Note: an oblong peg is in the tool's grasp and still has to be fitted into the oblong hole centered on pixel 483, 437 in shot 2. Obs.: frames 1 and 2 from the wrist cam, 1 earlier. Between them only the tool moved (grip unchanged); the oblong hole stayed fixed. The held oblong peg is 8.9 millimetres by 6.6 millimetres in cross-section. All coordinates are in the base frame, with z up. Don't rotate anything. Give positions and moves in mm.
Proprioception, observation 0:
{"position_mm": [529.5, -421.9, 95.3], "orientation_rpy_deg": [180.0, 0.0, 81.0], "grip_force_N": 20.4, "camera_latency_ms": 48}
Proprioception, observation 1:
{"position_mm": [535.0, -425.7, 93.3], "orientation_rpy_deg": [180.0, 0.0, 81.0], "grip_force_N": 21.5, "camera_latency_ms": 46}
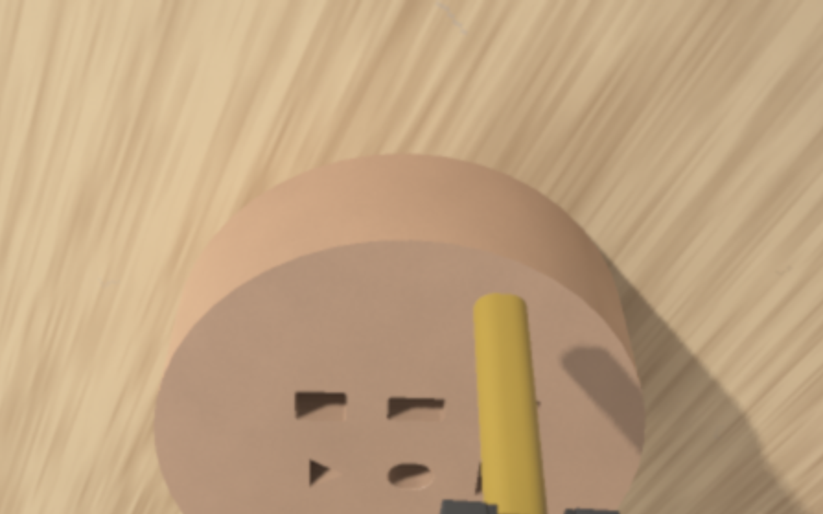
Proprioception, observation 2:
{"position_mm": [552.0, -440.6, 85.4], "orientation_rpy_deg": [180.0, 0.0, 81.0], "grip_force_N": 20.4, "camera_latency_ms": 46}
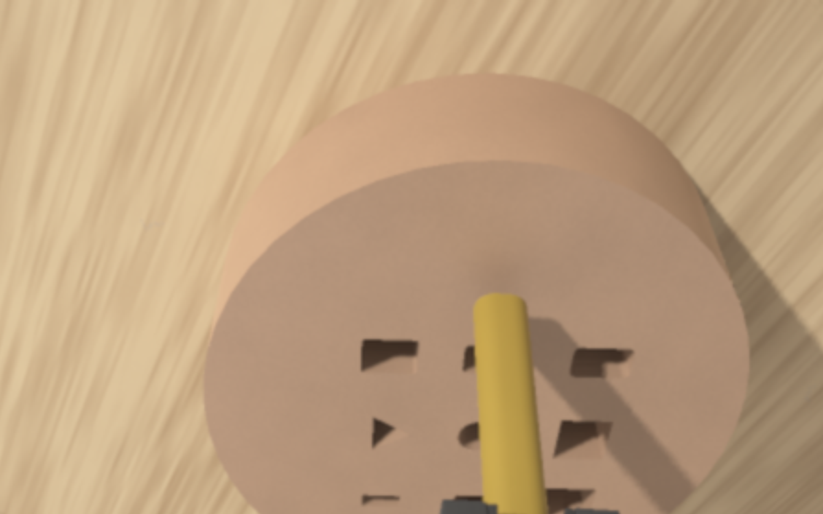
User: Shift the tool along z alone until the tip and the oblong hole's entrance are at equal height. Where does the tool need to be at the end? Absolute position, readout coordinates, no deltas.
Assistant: [552.0, -440.6, 80.0]
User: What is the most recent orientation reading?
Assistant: [180.0, 0.0, 81.0]
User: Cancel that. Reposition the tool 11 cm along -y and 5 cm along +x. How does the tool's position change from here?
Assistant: [50.0, -110.0, 0.0]
